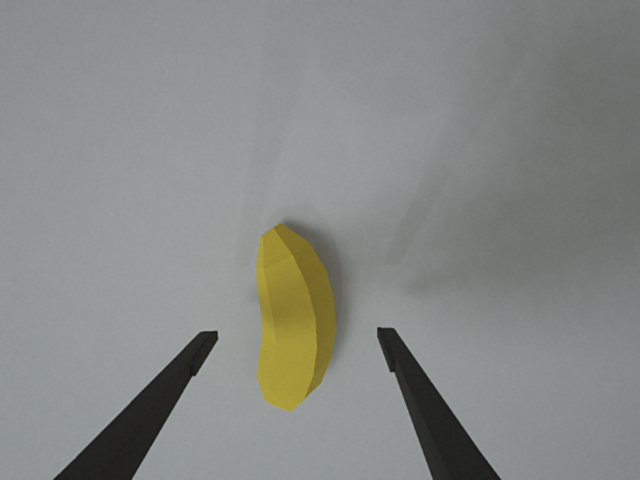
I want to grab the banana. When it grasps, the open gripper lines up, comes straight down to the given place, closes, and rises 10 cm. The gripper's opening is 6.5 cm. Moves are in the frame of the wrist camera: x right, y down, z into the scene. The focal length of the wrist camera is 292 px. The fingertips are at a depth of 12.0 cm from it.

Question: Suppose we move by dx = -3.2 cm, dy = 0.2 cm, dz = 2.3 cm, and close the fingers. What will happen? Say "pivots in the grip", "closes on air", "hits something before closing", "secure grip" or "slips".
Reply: hits something before closing

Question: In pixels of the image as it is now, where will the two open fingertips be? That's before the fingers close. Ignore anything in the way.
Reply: (170, 322) and (302, 319)

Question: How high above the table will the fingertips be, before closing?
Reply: 0.4 cm

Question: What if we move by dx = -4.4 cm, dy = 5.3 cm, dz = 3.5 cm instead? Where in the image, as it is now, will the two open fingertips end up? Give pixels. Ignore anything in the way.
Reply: (159, 413) and (281, 410)
